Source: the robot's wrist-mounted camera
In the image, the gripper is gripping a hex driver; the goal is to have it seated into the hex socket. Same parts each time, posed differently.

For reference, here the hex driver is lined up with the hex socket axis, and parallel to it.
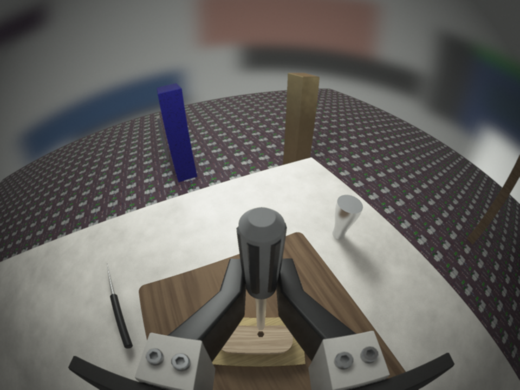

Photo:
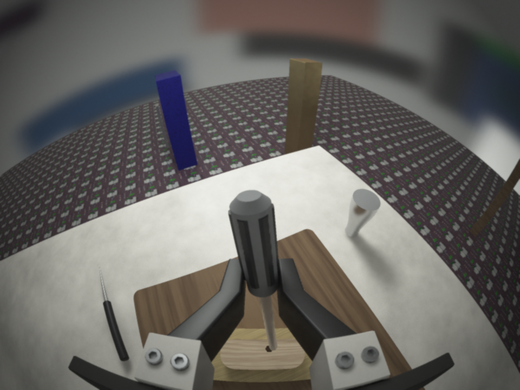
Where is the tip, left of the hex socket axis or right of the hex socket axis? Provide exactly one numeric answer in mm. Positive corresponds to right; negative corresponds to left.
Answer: 2.5
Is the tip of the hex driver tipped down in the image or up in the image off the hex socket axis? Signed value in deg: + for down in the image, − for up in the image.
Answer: 16
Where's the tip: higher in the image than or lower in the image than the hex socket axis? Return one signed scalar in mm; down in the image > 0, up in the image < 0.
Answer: 0.3
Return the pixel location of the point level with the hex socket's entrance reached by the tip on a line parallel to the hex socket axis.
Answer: [272, 349]

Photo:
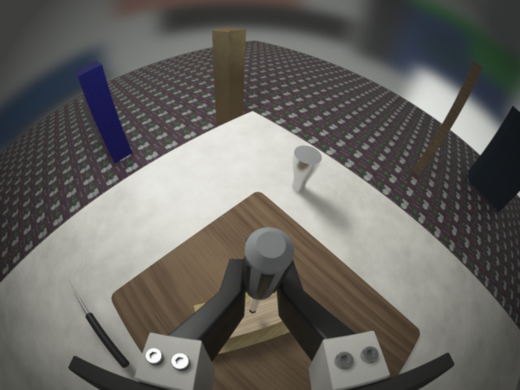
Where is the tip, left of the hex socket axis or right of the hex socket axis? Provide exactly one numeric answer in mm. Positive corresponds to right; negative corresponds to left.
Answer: -0.1
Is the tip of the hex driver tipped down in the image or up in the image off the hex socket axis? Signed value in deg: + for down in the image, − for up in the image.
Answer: 0
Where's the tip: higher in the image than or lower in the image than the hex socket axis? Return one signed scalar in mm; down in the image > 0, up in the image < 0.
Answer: -0.2
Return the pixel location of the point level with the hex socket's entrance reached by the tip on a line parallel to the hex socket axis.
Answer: [252, 309]

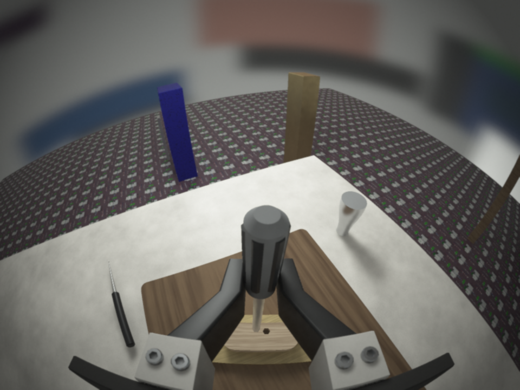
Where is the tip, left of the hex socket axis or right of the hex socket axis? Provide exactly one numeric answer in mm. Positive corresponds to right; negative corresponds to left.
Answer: -8.5
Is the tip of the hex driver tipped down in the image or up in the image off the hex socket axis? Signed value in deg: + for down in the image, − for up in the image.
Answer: 1
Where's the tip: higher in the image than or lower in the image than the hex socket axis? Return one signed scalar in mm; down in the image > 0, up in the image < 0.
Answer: 3.5
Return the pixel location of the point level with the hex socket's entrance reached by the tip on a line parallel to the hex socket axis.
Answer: [256, 335]

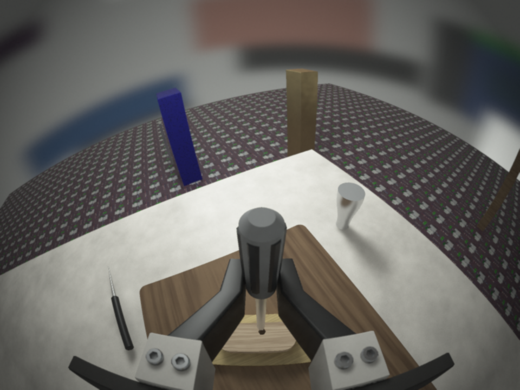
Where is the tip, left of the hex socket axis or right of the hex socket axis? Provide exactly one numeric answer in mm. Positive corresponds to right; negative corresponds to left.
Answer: 0.0
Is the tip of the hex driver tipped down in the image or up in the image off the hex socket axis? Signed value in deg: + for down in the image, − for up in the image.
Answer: 0
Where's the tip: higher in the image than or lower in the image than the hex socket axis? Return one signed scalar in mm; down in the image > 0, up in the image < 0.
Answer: 0.0
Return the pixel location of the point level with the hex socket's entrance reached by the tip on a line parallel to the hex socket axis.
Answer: [262, 331]

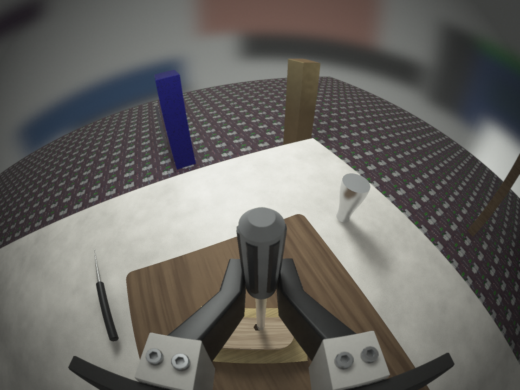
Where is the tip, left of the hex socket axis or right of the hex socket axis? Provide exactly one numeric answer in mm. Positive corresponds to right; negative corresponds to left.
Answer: 2.5
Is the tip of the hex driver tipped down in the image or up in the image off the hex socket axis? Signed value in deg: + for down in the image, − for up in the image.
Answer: 3
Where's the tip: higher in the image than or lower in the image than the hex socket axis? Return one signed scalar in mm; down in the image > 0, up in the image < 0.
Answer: 0.2
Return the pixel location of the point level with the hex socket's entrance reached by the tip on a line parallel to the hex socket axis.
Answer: [260, 327]

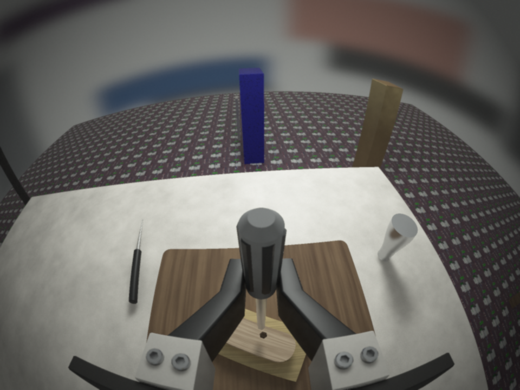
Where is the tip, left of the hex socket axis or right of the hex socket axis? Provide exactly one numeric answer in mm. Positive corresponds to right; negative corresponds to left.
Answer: -1.6
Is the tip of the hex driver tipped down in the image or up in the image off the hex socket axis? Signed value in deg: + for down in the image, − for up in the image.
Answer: 1
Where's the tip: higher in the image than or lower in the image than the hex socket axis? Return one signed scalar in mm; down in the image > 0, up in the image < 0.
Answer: -4.9
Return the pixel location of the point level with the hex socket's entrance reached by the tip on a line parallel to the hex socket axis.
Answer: [261, 329]

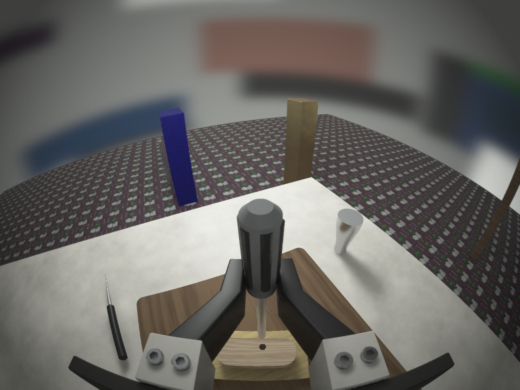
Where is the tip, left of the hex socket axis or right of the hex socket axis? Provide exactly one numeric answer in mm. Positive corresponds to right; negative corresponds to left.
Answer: -0.8
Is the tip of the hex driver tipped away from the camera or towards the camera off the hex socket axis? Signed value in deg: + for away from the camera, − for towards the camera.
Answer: 2
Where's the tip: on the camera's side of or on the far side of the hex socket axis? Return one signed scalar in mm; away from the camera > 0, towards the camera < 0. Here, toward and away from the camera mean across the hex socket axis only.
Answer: 2.3
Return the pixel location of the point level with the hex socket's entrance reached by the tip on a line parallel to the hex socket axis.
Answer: [261, 344]
